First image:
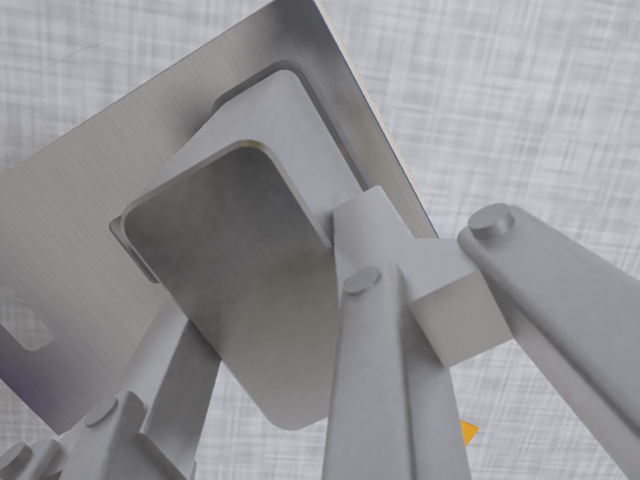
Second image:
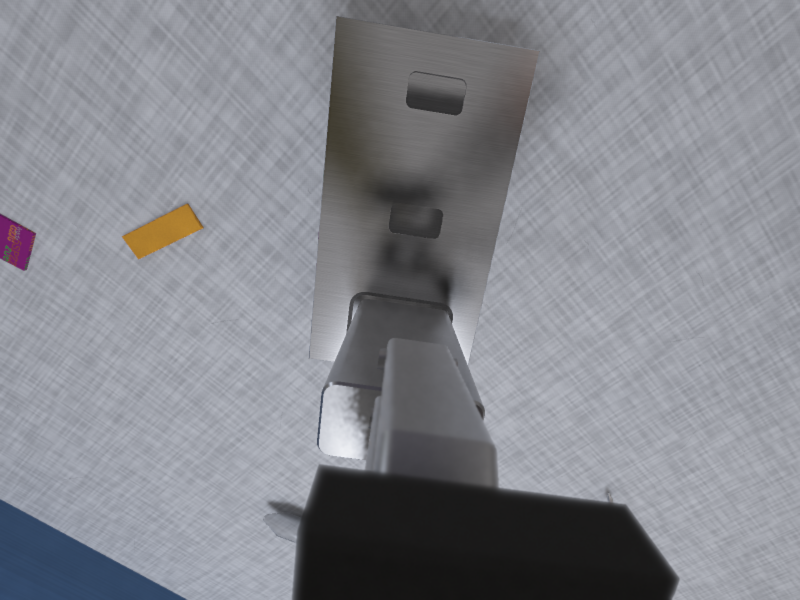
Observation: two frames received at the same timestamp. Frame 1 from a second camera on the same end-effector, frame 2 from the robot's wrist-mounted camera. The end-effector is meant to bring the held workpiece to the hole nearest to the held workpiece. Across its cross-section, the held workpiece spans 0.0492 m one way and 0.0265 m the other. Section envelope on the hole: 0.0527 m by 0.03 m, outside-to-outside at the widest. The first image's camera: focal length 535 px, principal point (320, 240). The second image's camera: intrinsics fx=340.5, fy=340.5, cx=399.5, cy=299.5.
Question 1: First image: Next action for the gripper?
It's lined up and straight, so push it straight in.
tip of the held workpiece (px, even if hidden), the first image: (294, 158)
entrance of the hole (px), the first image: (297, 161)
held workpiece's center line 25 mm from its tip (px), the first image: (290, 183)
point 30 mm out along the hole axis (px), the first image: (293, 193)
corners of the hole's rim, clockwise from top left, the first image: (208, 111), (295, 58), (380, 208), (299, 251)
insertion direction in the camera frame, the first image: [0.00, -0.40, 0.92]
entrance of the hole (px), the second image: (399, 326)
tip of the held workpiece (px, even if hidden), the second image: (401, 326)
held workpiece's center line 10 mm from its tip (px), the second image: (401, 333)
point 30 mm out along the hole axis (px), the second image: (398, 349)
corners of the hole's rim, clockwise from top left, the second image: (354, 293), (451, 307), (441, 357), (348, 344)
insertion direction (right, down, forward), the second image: [0.01, -0.29, 0.96]
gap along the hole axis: 0.02 cm
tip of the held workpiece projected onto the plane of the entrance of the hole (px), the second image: (401, 326)
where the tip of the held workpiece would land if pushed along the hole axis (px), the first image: (294, 158)
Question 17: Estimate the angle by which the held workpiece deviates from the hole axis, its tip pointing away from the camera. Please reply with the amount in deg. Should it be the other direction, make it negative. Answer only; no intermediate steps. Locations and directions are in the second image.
0
